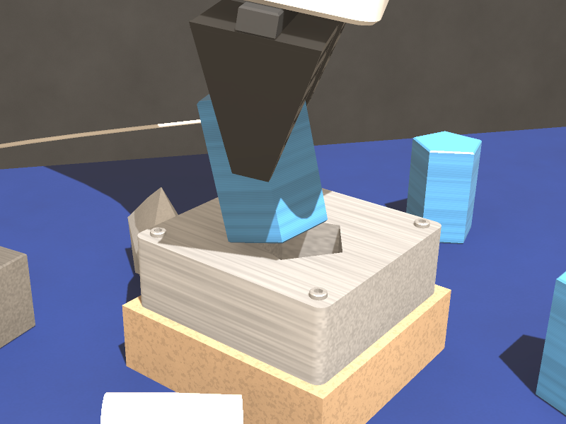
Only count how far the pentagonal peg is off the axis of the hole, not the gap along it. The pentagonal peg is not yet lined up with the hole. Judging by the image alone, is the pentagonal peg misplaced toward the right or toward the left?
Toward the left
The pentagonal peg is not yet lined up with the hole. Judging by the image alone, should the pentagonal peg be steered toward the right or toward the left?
Toward the right
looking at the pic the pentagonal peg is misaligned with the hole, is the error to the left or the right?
to the left
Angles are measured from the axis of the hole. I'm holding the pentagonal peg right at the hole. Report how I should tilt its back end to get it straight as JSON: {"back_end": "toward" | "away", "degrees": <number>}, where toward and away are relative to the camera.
{"back_end": "toward", "degrees": 6}
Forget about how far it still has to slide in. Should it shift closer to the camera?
No
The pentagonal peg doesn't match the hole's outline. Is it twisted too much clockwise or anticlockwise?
anticlockwise
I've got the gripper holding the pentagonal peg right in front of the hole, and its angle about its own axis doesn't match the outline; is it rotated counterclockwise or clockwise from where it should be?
It's rotated 26° counterclockwise from where it should be.
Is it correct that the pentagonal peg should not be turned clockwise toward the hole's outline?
No
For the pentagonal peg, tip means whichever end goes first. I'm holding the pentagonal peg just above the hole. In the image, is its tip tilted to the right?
Yes
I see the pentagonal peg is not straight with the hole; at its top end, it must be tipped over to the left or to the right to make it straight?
It must be tipped to the right.
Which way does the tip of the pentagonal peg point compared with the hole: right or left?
Right
